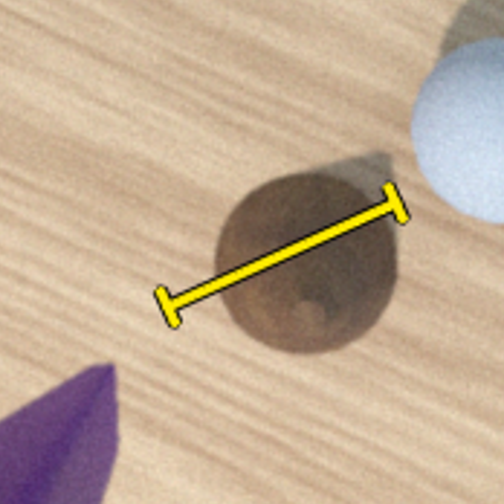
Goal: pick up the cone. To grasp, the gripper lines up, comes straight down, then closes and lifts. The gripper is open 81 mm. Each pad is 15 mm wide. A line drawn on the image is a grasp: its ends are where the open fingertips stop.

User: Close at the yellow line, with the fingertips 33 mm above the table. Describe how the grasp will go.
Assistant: It slips out as the fingers close.
